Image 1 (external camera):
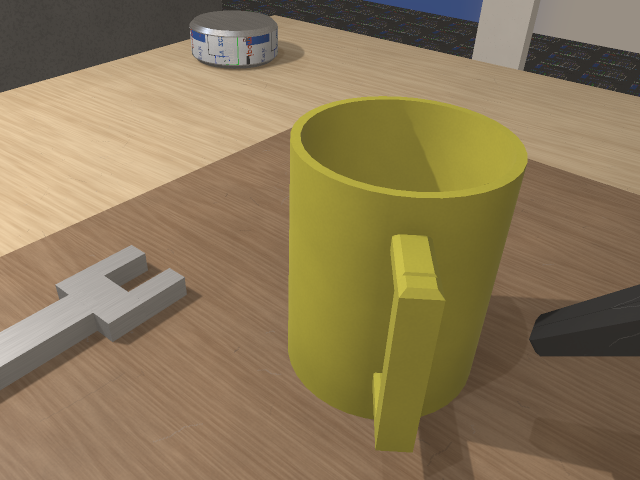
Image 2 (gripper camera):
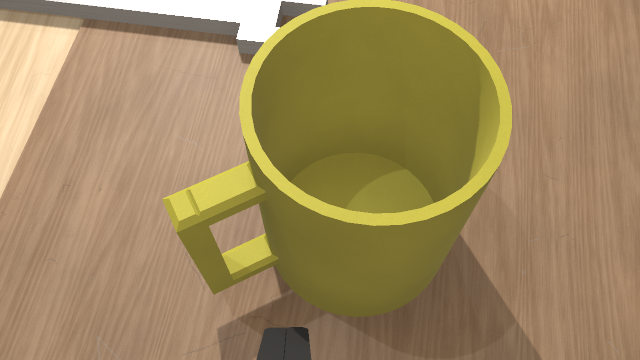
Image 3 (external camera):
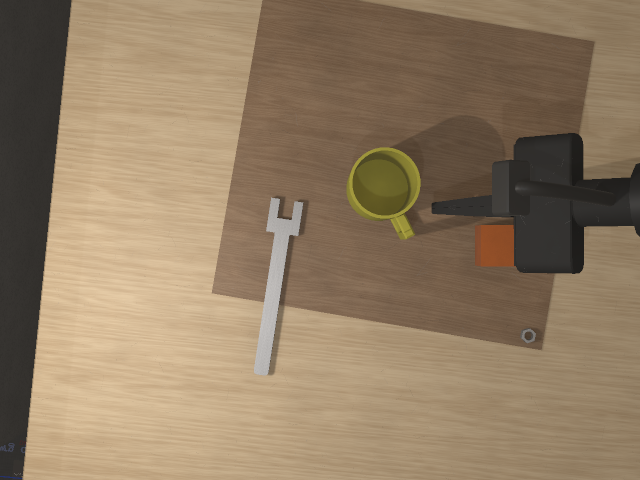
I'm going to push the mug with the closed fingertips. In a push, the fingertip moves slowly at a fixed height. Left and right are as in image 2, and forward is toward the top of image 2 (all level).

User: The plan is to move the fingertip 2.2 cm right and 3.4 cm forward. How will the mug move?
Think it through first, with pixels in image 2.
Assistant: The push goes from (286, 333) to (355, 231).
In image 2, it goes mostly up.
The center of mass is at (348, 191). Projected to the push's height, it's at (350, 172).
The push's line passes right of the center of mass.
Pushing up, right of the center of mass, turns it counterclockwise.
Answer: It slides, and turns counterclockwise by about 10° (seen from above).

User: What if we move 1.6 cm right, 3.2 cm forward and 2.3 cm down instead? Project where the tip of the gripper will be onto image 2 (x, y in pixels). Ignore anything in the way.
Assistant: (334, 259)

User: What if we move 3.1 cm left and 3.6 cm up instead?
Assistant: (158, 303)

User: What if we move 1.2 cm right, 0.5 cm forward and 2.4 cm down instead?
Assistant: (324, 333)

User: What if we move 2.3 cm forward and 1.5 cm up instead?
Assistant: (286, 246)
